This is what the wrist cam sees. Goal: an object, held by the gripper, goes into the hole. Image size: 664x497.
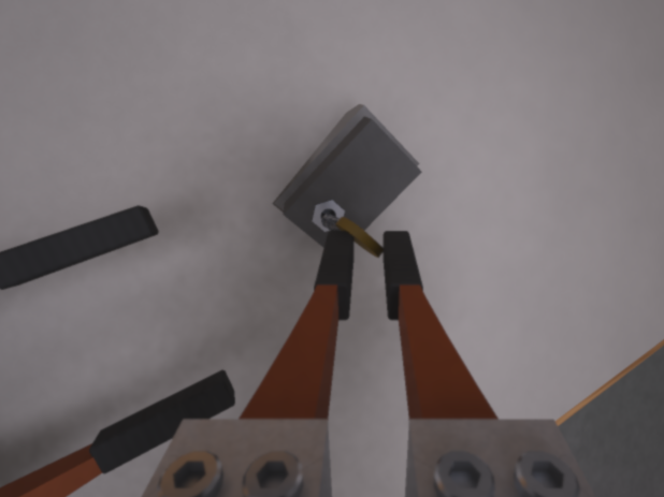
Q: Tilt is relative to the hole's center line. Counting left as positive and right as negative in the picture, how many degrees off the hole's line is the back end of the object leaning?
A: -21°
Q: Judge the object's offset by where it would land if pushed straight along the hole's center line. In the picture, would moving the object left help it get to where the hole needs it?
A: No
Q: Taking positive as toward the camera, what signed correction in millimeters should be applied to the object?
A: -2.3 mm
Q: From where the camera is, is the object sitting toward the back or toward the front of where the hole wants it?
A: front
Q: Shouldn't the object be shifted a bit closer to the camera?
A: No
